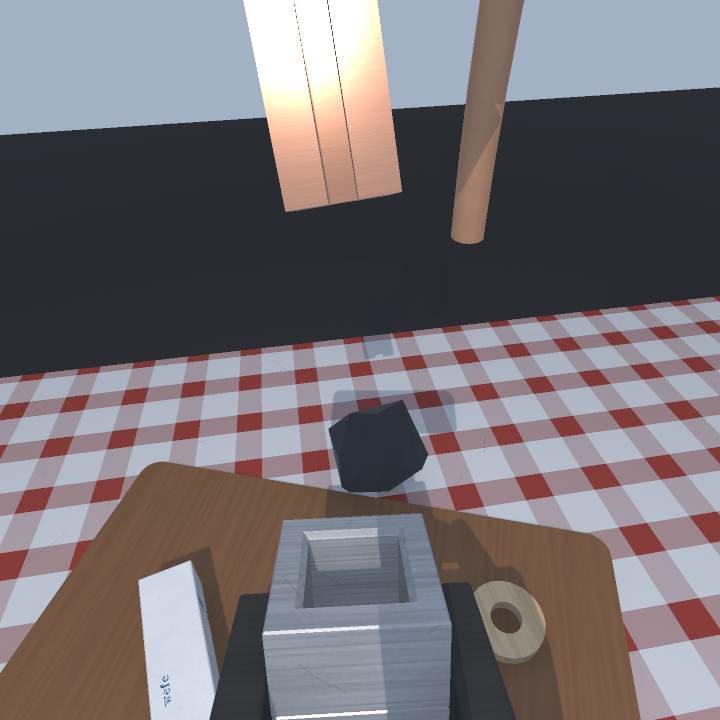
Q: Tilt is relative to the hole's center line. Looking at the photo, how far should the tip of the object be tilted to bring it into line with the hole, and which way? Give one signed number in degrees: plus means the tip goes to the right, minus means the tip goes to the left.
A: -7°

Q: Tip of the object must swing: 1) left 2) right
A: 1

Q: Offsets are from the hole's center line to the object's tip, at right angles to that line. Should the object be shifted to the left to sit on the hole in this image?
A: Yes

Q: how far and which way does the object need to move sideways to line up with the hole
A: 1 mm left

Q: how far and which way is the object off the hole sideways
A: 1 mm right

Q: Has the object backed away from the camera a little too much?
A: Yes

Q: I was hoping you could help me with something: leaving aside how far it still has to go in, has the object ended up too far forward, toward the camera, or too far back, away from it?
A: back
